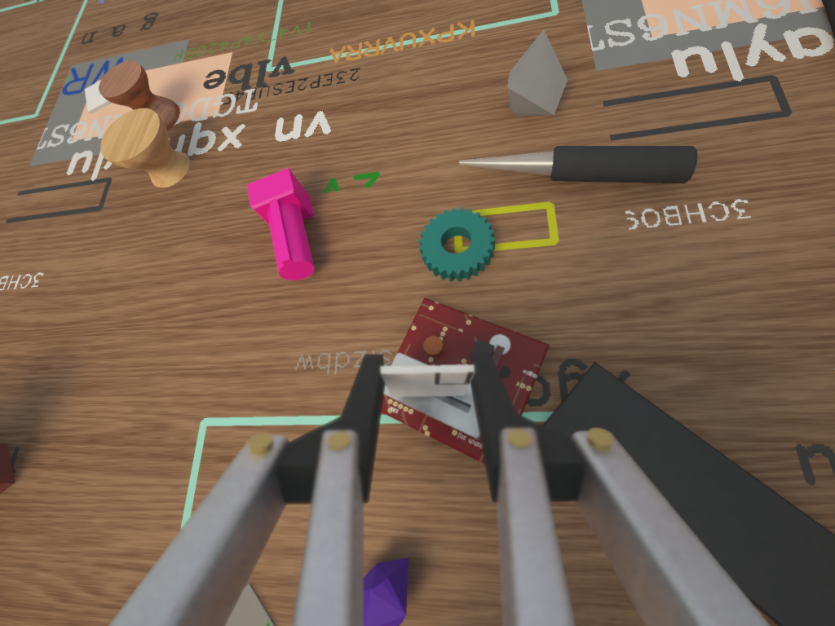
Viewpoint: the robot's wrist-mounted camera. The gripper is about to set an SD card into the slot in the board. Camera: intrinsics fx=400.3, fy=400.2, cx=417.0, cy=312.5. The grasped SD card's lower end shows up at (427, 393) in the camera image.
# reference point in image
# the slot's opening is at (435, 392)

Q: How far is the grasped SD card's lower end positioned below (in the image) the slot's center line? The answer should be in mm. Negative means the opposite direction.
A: 0.5

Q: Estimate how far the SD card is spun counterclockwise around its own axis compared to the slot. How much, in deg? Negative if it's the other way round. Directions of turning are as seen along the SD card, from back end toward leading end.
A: 27

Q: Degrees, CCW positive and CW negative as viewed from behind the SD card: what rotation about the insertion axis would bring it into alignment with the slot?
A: -27°

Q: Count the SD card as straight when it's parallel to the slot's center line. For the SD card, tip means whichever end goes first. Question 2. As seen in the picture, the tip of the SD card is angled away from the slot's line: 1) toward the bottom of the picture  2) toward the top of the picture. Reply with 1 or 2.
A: 1

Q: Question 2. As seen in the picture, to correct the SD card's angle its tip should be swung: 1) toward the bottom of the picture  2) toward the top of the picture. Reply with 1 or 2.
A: 2

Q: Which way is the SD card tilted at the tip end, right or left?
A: Left

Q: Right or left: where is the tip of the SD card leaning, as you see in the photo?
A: left
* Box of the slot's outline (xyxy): [401, 374, 470, 412]
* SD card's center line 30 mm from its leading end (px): (427, 371)
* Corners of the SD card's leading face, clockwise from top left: (391, 390), (464, 389), (464, 395), (391, 397)
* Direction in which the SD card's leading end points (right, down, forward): [0.03, 0.38, 0.93]
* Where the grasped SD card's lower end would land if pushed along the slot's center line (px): (429, 394)
